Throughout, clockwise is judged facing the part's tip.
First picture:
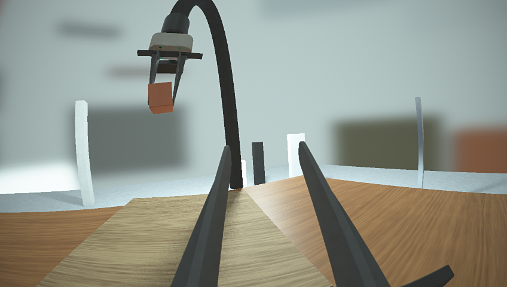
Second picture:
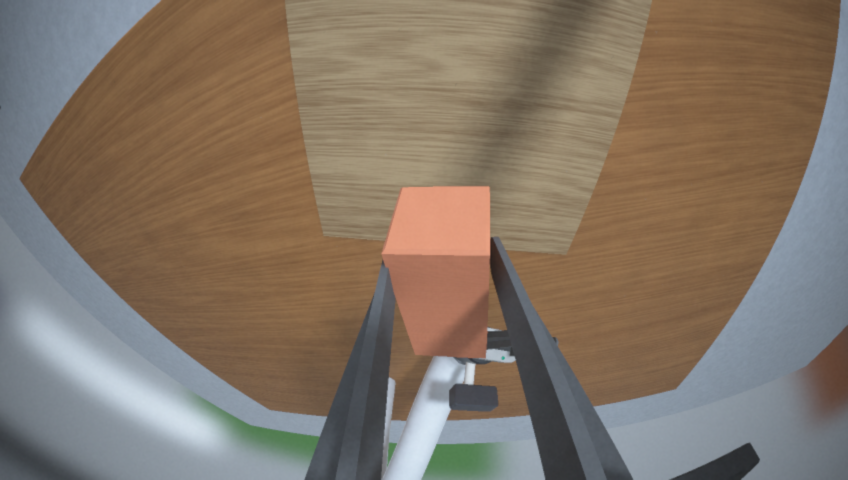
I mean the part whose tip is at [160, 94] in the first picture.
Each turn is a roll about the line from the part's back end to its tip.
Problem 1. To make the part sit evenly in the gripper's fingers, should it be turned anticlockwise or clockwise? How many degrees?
Clockwise, 9°
